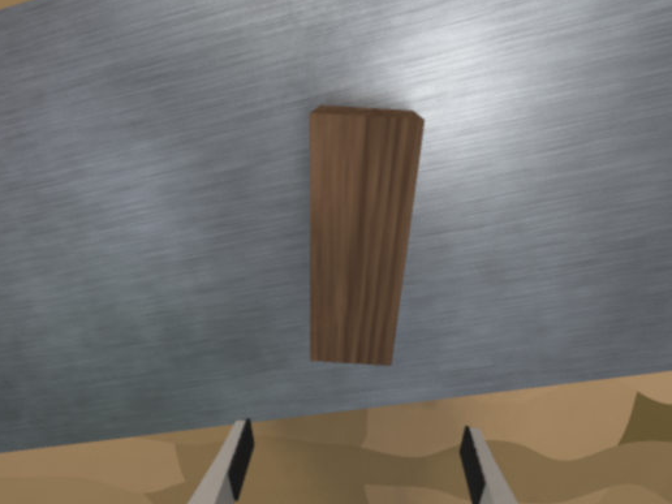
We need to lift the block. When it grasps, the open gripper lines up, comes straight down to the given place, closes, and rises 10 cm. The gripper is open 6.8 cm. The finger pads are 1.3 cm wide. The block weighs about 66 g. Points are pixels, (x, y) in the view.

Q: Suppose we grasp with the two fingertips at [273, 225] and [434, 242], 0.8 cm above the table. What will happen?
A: It's held firmly, and lifts cleanly.
